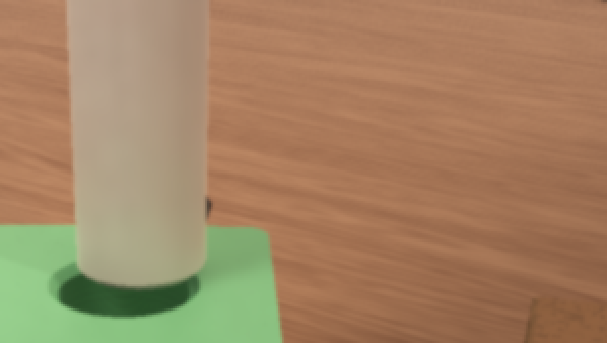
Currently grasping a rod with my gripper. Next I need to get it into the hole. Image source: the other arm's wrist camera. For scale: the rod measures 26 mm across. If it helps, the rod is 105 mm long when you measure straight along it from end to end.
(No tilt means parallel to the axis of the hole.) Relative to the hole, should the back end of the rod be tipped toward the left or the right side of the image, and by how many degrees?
Toward the right side, 1.5 degrees
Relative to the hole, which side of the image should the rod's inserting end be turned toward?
Left
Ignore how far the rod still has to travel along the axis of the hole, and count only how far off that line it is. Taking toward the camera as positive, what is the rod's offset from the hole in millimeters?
-6.6 mm
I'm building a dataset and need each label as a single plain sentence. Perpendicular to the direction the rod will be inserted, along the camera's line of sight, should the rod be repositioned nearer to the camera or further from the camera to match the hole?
It should be repositioned nearer to the camera.
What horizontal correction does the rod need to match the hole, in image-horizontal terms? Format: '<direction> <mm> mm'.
left 3.5 mm
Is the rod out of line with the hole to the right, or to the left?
right
